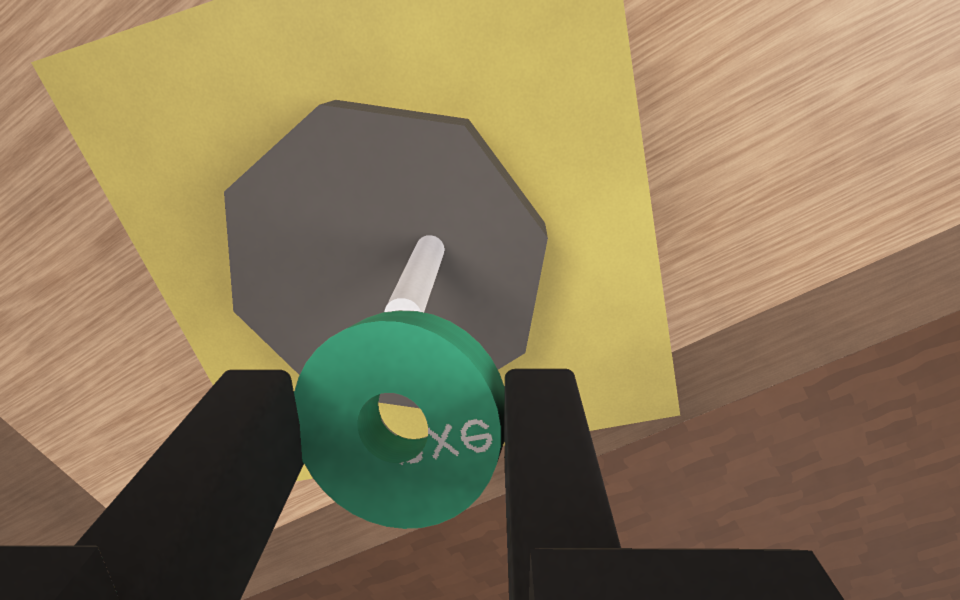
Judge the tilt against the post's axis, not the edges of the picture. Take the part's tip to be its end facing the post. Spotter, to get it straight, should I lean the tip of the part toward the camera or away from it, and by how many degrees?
Toward the camera, 12°

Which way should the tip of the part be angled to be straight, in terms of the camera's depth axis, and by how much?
Toward the camera, 12°

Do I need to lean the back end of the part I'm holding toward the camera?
No.

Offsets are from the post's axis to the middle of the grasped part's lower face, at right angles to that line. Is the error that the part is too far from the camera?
No

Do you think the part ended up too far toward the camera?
Yes

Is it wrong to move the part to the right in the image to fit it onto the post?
Yes

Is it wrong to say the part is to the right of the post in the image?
No

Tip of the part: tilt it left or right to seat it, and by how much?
Left by 12°

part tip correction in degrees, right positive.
-12
